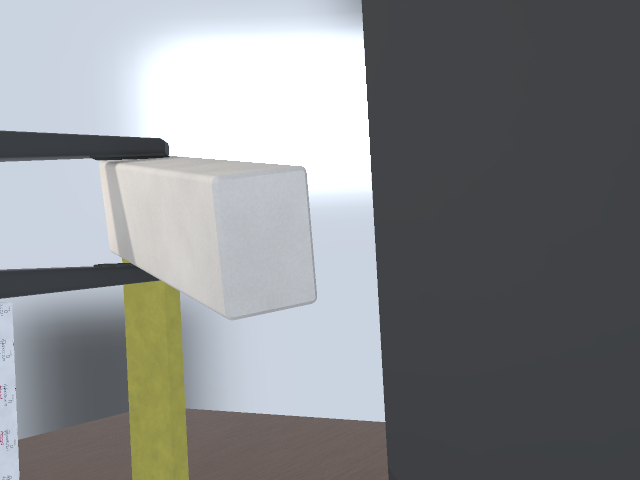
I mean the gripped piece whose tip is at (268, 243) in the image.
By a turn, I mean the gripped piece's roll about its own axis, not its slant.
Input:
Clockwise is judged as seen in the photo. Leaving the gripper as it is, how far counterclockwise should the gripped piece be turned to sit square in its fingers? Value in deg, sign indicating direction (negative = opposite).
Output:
-7
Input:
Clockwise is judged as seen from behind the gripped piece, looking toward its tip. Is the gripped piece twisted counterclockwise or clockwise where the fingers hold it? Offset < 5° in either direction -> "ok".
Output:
clockwise
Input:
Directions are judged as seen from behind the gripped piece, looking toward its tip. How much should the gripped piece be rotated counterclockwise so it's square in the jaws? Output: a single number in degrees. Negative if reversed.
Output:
7
